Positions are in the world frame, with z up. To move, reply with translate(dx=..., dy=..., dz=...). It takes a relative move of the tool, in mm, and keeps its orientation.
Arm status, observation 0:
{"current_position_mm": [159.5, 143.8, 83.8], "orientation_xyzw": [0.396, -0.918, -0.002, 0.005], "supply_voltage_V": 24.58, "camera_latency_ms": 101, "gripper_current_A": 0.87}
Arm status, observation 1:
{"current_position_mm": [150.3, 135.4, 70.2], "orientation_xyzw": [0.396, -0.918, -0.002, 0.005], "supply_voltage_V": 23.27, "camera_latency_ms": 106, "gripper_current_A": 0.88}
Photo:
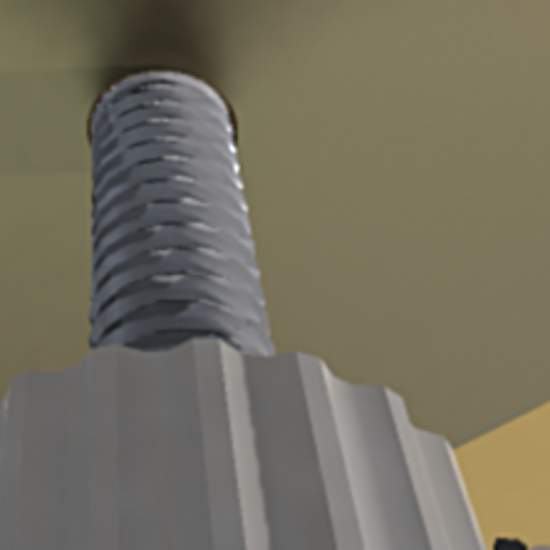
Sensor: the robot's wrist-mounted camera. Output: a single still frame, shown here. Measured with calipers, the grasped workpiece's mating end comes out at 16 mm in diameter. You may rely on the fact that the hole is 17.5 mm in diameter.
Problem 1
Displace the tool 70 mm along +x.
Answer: translate(dx=70.0, dy=0.0, dz=0.0)

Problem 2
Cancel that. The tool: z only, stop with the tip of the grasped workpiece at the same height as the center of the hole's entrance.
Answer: translate(dx=0.0, dy=0.0, dz=-0.4)

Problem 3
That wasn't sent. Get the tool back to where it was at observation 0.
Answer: translate(dx=9.2, dy=8.4, dz=13.6)
